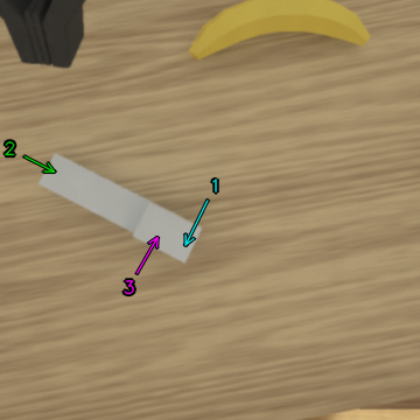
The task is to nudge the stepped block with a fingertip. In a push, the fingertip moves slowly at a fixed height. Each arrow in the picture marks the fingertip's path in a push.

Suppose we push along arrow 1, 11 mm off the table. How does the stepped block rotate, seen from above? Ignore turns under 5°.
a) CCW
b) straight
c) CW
c
